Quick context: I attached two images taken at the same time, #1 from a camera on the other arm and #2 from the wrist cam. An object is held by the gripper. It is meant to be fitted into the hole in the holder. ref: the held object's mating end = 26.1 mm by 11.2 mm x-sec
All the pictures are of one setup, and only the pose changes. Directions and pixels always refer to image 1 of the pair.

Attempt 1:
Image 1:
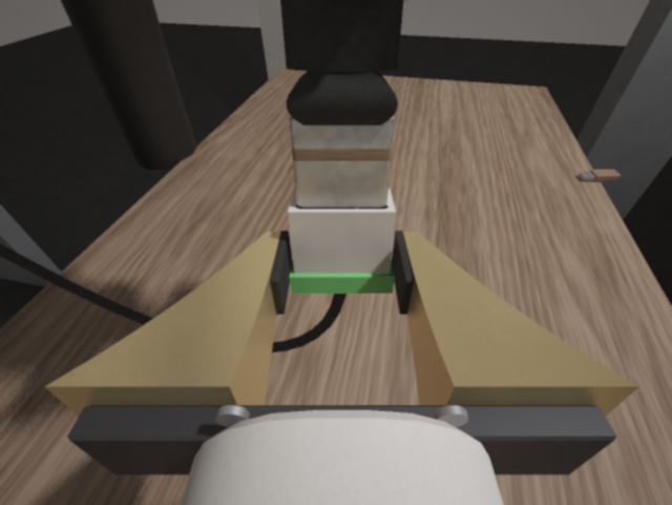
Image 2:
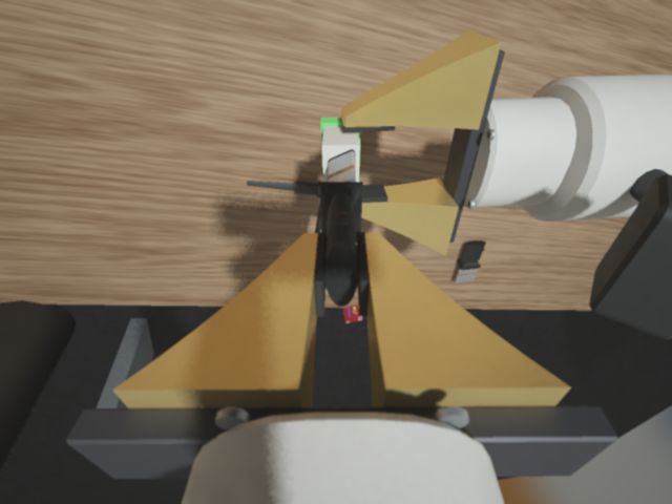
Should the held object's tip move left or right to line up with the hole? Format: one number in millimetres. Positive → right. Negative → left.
0.0

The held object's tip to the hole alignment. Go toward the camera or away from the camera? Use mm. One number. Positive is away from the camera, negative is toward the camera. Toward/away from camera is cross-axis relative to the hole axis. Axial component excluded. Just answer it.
0.0

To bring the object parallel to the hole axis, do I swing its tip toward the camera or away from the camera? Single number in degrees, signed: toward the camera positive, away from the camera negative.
0.0

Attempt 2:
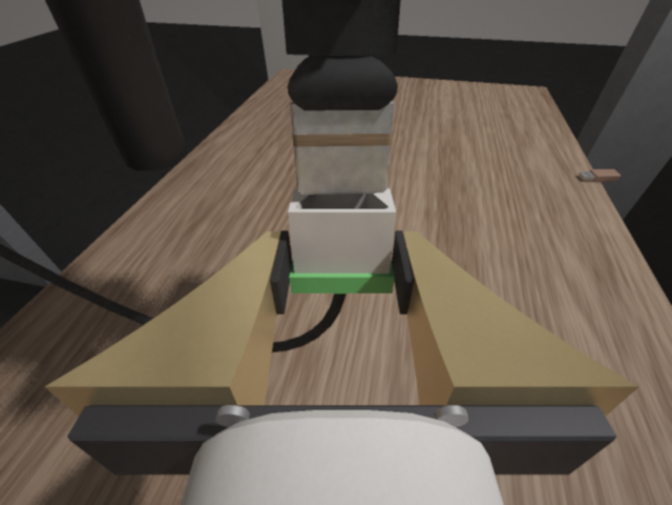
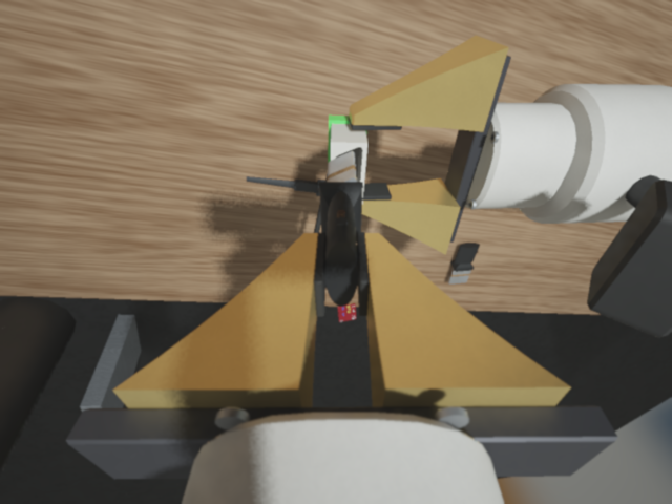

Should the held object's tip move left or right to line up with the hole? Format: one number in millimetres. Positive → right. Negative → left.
0.0

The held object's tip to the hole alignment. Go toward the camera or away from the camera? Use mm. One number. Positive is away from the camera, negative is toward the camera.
-3.0

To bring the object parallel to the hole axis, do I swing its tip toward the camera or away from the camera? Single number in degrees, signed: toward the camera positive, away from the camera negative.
-0.3

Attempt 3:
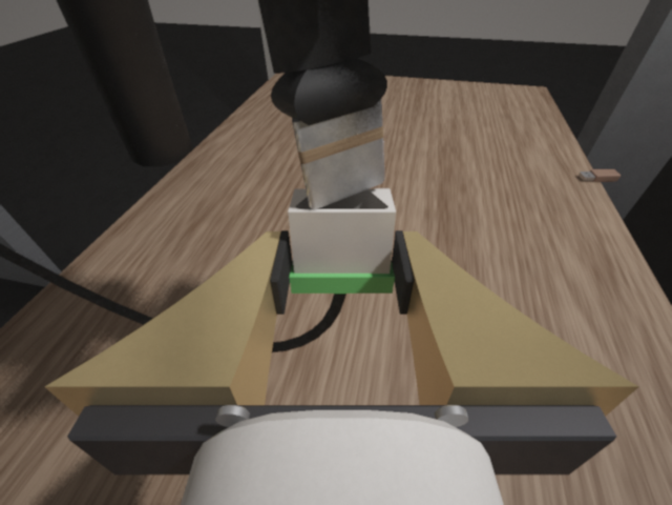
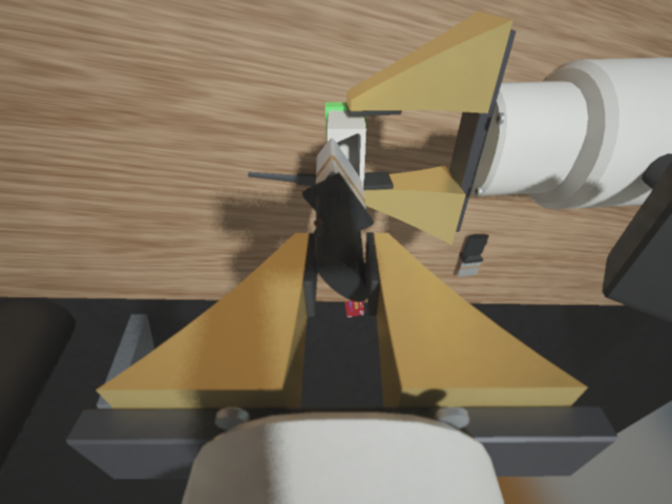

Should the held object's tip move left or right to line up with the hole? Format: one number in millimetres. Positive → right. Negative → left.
0.2

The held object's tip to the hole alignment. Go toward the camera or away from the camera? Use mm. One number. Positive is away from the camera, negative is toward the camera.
-3.8

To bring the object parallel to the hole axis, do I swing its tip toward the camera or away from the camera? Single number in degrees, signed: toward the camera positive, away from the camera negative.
1.7

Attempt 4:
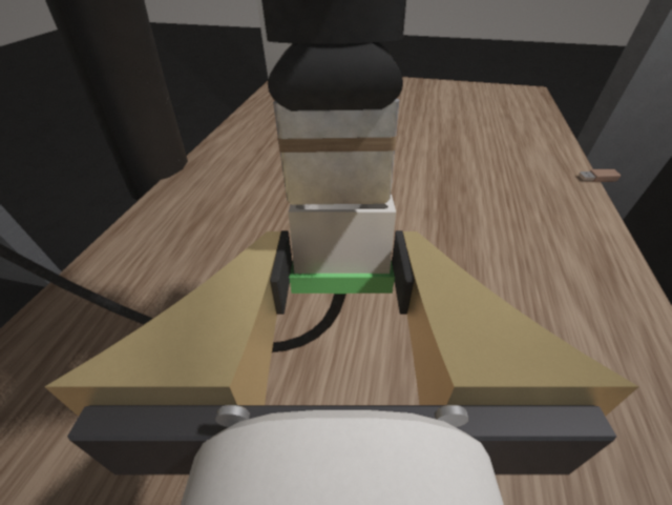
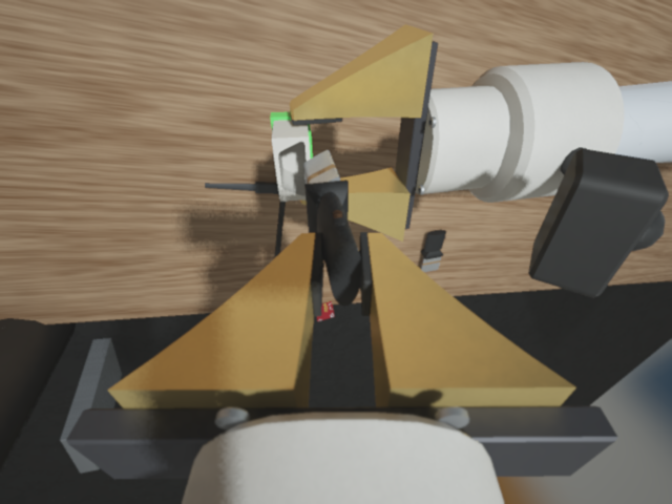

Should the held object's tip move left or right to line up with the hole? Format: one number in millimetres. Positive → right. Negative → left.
0.9

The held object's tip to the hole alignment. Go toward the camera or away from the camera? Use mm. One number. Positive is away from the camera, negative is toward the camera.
10.2

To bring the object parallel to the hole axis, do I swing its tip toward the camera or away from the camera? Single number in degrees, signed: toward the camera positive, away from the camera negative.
4.6
